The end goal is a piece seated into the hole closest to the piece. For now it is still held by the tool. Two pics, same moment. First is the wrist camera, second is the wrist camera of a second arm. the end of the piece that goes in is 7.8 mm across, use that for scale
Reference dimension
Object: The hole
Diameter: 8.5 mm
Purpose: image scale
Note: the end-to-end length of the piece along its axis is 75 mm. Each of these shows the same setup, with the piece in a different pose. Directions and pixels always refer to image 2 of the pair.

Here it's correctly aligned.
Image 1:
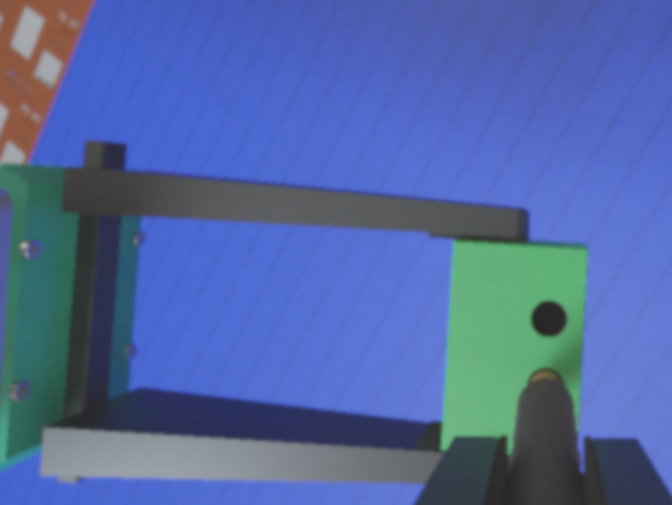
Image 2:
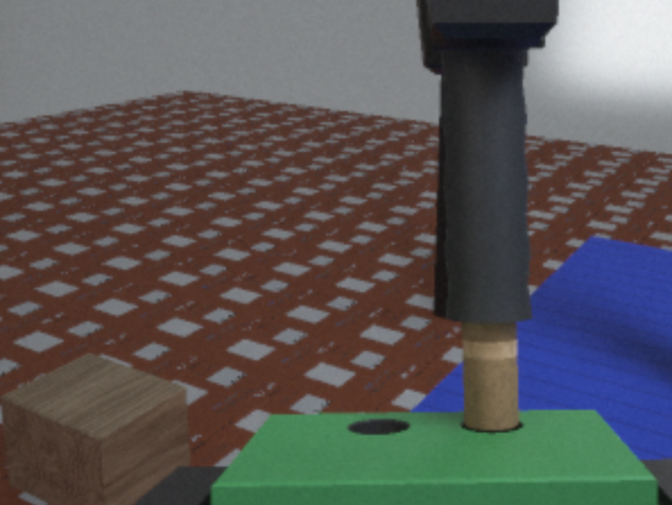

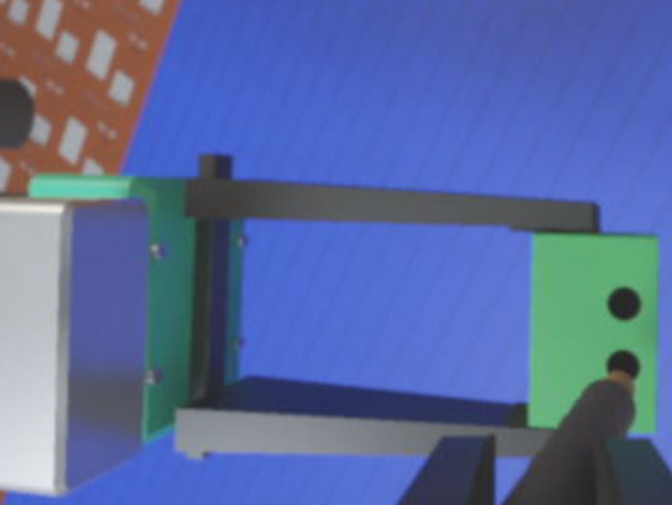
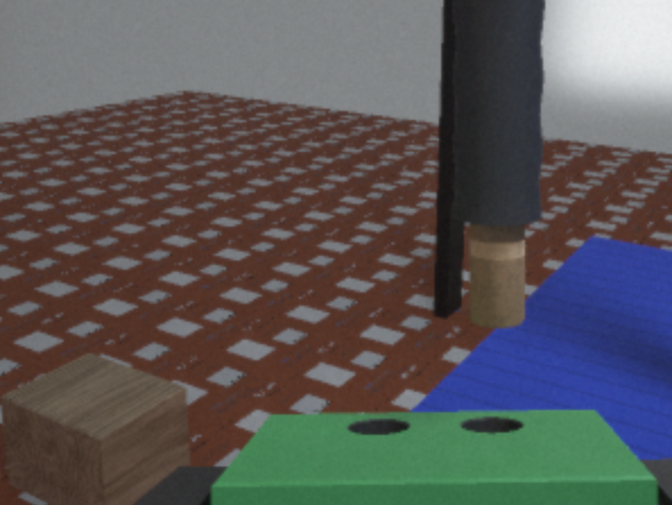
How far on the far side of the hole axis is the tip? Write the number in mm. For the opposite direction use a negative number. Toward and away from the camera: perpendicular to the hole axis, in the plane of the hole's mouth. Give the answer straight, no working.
-1.5

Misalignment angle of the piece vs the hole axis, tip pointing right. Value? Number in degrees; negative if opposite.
-1.6
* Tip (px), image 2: (496, 319)
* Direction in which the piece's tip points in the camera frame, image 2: [0.00, 0.99, 0.12]

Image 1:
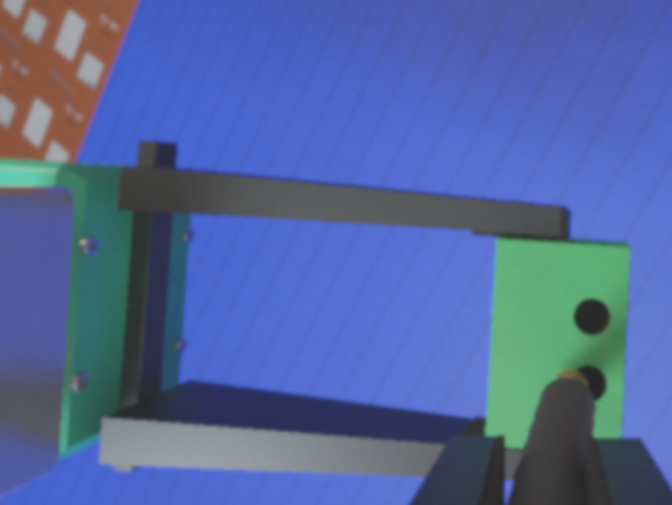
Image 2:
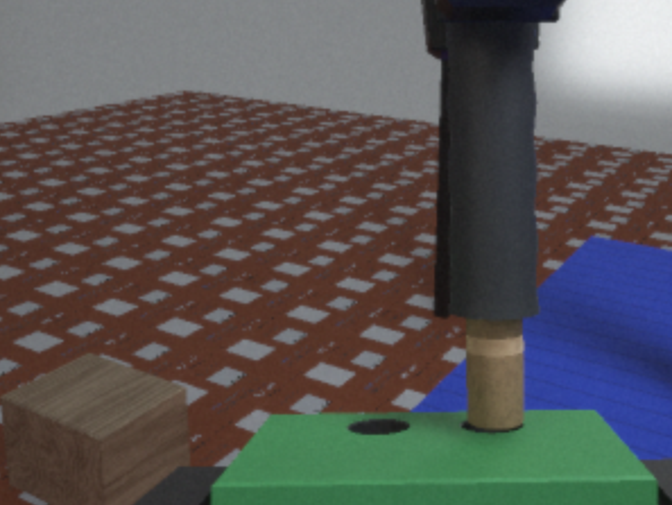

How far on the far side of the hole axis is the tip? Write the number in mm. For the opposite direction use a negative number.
-4.2

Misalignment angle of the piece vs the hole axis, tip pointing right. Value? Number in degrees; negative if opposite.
-0.6
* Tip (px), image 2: (495, 421)
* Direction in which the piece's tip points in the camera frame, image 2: [0.01, 1.00, -0.03]

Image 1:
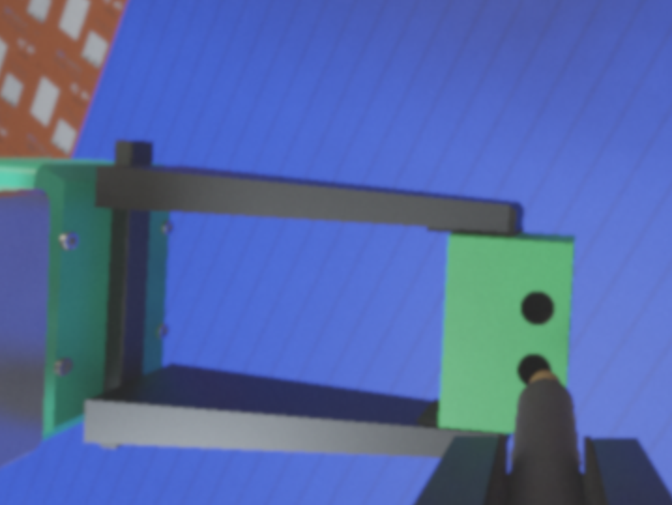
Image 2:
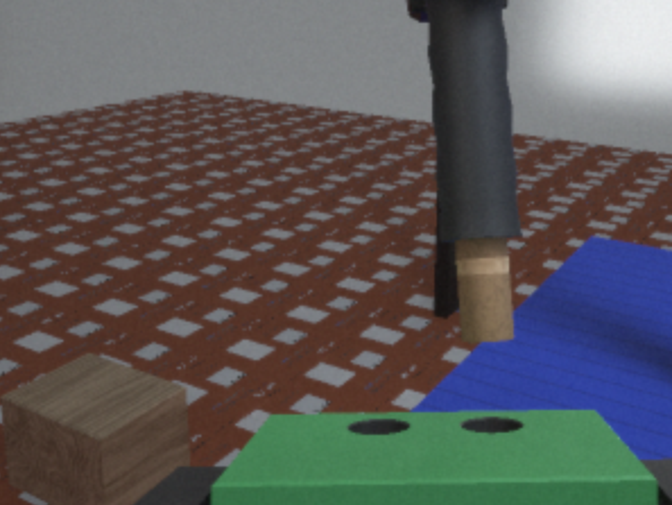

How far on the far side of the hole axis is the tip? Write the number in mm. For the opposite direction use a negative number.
3.4

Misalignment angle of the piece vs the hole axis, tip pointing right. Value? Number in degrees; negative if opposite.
2.7
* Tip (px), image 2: (488, 339)
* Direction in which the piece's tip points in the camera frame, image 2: [0.06, 0.99, -0.14]
